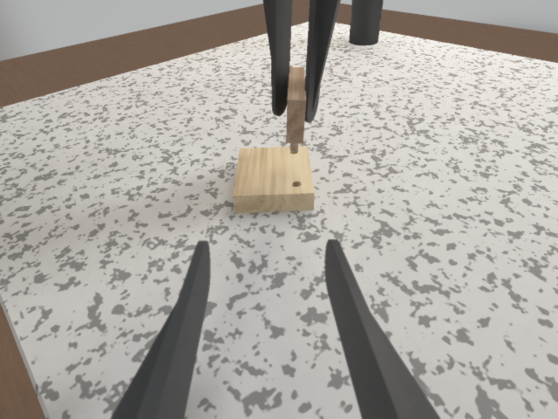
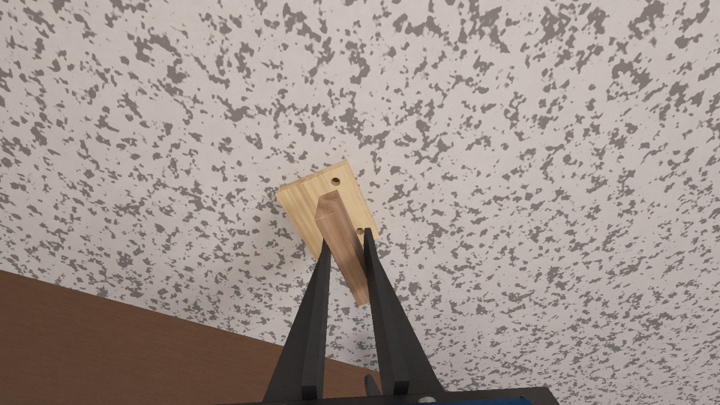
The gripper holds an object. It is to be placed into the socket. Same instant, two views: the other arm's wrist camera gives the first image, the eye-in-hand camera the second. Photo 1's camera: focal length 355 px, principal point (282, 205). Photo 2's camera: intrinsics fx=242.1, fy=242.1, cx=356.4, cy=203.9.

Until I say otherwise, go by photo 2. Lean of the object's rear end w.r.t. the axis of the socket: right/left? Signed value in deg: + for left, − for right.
-3
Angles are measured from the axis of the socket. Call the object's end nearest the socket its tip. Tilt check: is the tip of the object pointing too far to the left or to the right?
left
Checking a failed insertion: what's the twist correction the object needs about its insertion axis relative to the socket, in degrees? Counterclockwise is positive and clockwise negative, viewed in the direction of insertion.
3°
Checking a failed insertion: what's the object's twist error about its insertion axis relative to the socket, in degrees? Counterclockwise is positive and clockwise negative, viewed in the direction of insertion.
-3°
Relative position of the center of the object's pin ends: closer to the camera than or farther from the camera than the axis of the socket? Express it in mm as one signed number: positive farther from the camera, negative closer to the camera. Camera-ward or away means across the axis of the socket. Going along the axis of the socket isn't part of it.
-0.2
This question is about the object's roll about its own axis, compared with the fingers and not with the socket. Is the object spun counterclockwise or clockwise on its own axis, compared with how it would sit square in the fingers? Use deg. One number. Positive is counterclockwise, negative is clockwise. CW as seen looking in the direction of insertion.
22
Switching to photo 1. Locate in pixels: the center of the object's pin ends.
(294, 134)
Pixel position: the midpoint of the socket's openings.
(294, 166)
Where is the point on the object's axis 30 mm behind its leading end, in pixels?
(296, 95)
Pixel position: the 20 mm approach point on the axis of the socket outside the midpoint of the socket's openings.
(294, 144)
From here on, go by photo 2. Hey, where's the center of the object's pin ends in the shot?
(346, 226)
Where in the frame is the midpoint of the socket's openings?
(348, 208)
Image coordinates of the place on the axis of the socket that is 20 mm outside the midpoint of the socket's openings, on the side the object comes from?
(347, 221)
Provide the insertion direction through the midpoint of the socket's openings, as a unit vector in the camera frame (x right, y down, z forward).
[-0.01, -0.43, 0.90]
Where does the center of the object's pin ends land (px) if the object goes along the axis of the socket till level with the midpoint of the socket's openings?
(348, 208)
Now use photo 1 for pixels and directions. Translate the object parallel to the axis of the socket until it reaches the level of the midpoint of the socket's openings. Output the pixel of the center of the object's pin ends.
(294, 166)
